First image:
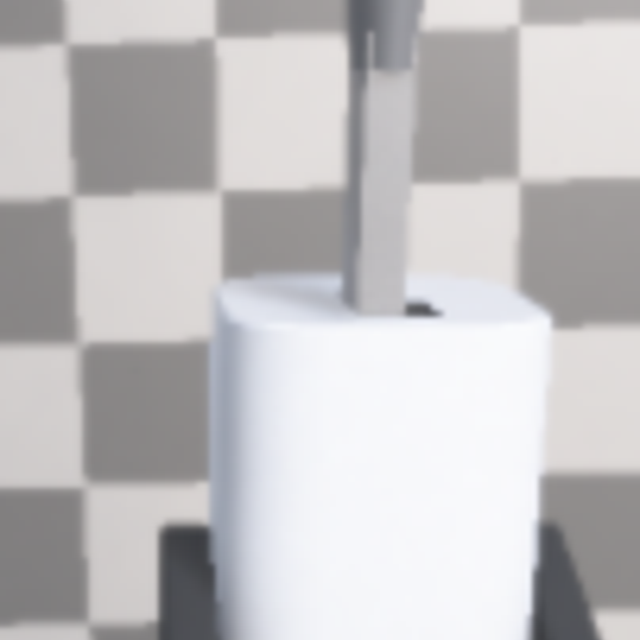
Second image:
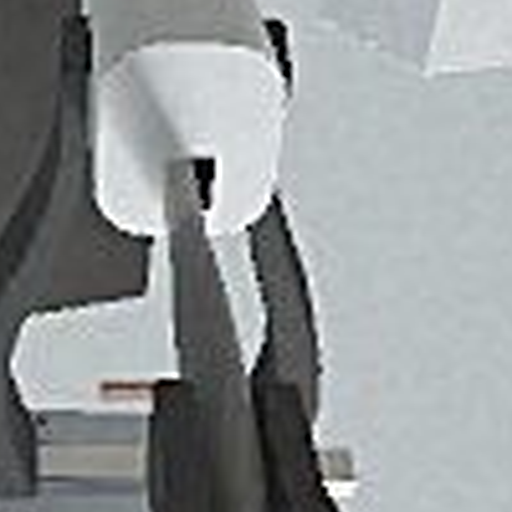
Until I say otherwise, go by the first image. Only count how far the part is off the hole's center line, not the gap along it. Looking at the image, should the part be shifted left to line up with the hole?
No
